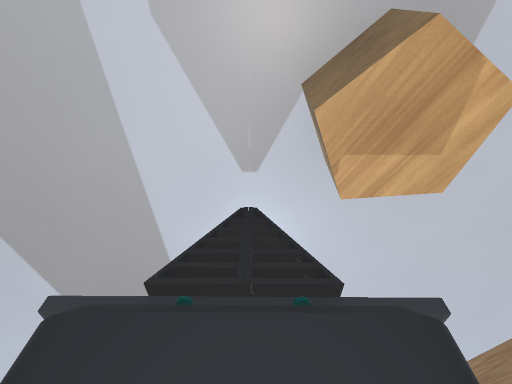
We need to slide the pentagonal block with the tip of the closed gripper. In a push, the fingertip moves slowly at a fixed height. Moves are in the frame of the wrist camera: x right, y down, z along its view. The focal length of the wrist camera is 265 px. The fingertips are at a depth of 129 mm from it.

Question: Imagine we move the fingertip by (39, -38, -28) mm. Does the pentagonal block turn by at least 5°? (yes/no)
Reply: yes
